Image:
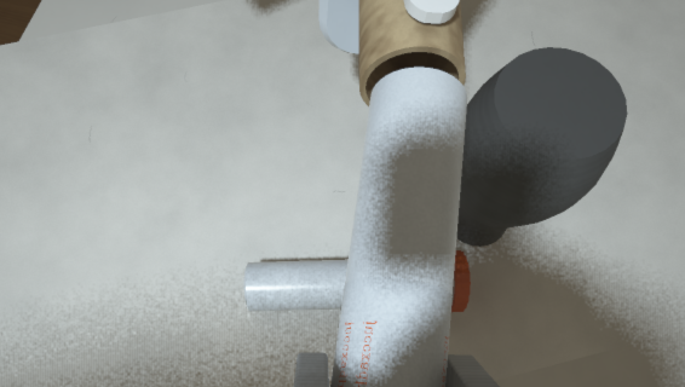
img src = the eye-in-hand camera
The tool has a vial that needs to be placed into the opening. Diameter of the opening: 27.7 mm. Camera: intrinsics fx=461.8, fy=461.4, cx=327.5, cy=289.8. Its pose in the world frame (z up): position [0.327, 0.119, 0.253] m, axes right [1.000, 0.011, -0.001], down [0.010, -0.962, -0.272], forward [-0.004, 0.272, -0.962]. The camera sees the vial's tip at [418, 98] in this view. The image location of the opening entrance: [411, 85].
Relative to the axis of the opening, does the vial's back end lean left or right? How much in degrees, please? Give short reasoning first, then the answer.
Leading end at [418, 98]
50 mm back along its center line: [400, 264]
If it were straight, that would be at [425, 266]
The difference has a component of 25.0 px left
At about 3.94 px/mm, that's 25.0 / 3.94 = 6.3 mm
Its back end leans asin(6.3 / 50) = 7° that way, so its leading end points right
Answer: left, 7°

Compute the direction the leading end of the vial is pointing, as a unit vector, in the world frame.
[0.13, 0.99, 0.02]

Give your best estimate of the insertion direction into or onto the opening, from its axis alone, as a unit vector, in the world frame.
[0.00, 1.00, 0.03]

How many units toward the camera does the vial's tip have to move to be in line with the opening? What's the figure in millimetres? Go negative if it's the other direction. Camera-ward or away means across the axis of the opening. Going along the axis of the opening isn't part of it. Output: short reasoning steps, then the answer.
Leading end at [418, 98], opening at [411, 85]
Gap along the axis ≈ 8.9 mm
Pushed straight in, it lands at [417, 72]
Its miss has a component of 12.9 px toward the camera
Scale that way ≈ 2.29 px/mm
Offset = 12.9 / 2.29 = 5.6 mm
Answer: -5.6

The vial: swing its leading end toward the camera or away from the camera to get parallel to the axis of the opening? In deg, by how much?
toward, 2°

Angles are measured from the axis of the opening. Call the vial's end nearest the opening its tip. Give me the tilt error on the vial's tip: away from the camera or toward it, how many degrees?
Away from the camera, 2°

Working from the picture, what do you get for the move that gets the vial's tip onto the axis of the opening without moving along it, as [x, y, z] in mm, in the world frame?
[-0.6, 0.2, -5.9]

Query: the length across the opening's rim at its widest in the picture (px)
94 px

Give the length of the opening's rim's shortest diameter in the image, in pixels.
61 px

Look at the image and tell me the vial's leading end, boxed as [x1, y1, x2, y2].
[375, 67, 462, 124]

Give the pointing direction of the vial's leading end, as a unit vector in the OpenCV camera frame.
[0.14, -0.96, 0.25]

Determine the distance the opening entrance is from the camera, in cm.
15.5 cm

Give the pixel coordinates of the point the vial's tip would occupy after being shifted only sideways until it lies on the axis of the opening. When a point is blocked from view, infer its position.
[412, 111]
